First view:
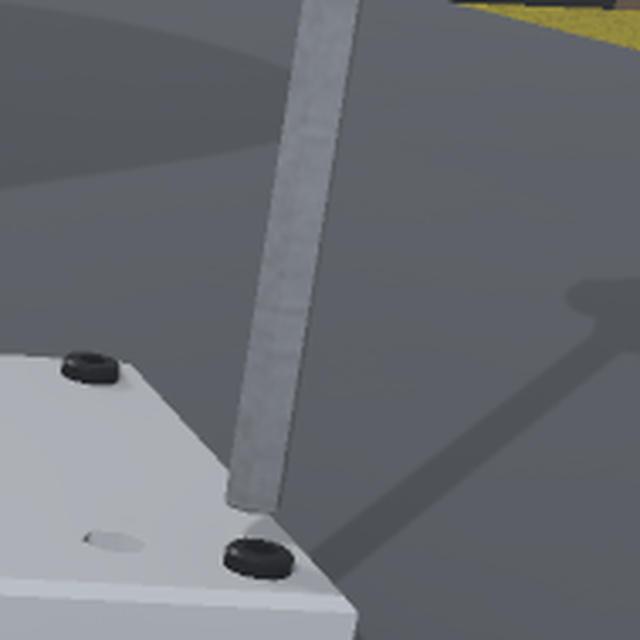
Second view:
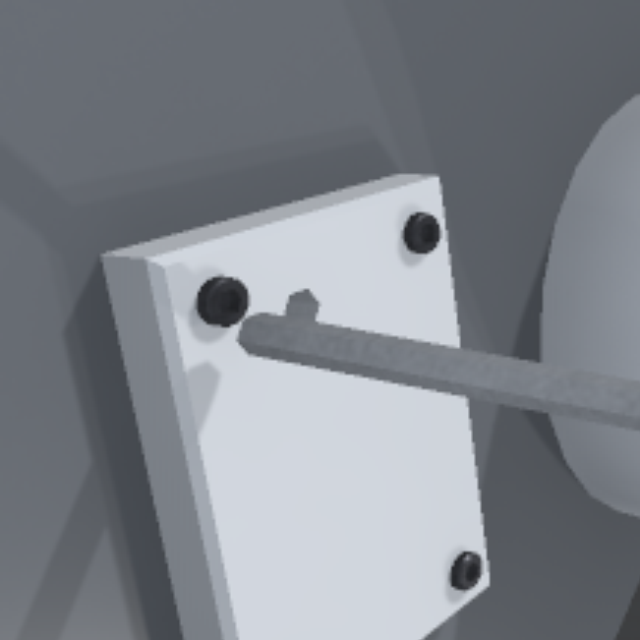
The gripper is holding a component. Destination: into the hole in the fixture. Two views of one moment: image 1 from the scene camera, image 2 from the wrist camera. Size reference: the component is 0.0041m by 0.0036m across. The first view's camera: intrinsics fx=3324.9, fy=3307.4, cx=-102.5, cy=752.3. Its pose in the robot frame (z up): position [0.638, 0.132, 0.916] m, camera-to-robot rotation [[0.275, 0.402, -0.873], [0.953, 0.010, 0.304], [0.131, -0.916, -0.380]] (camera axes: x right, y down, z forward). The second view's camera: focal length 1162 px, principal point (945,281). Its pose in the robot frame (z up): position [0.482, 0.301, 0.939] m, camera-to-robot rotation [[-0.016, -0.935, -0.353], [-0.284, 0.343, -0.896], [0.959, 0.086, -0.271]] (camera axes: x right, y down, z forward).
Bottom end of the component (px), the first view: (252,507)
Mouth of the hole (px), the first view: (114,541)
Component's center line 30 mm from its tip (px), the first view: (322,66)
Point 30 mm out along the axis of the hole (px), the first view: (186,107)
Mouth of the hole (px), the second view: (301,310)
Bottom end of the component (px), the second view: (252,332)
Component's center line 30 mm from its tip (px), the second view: (531,385)
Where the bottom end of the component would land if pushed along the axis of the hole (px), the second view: (224,329)
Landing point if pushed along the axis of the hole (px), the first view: (243,553)
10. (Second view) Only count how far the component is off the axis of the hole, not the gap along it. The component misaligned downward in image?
Yes
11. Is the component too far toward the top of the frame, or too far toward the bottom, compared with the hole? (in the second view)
Too far toward the bottom
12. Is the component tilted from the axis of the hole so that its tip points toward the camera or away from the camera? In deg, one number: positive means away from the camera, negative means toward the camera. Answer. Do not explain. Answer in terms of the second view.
-1
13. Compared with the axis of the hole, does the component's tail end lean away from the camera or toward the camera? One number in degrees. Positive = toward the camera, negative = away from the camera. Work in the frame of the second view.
-1
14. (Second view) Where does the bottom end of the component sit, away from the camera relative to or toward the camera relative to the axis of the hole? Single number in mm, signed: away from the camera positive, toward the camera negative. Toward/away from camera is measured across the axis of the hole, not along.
-8.7
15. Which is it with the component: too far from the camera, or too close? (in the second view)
Too close to the camera, 8.7 mm.
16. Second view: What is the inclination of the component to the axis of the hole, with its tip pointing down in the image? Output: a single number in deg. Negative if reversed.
-3
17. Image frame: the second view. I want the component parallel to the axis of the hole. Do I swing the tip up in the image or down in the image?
Down
